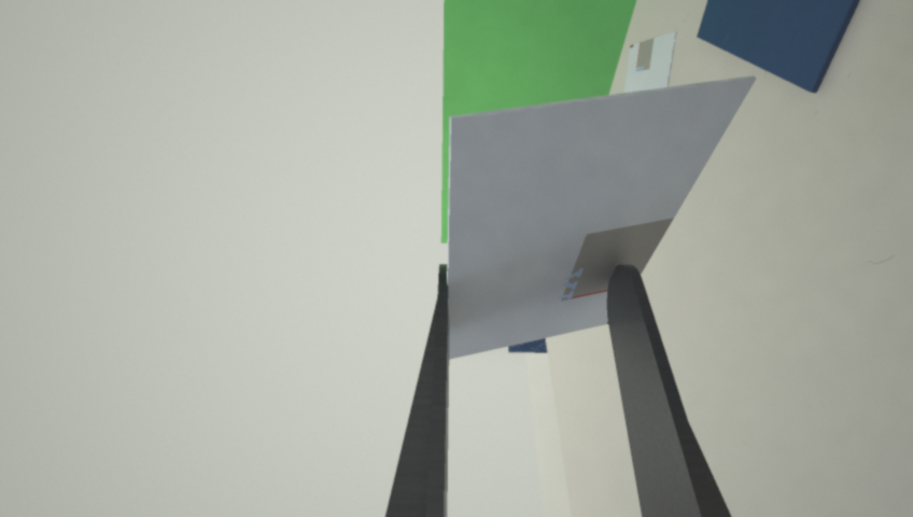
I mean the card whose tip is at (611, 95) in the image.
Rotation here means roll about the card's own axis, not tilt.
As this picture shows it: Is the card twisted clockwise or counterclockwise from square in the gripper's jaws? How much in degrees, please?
counterclockwise, 14°

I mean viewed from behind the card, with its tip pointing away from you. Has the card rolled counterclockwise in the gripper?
no

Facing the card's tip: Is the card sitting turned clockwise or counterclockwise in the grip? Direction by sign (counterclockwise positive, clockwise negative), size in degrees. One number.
+14

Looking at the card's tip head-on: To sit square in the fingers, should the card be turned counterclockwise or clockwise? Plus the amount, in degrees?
clockwise, 14°
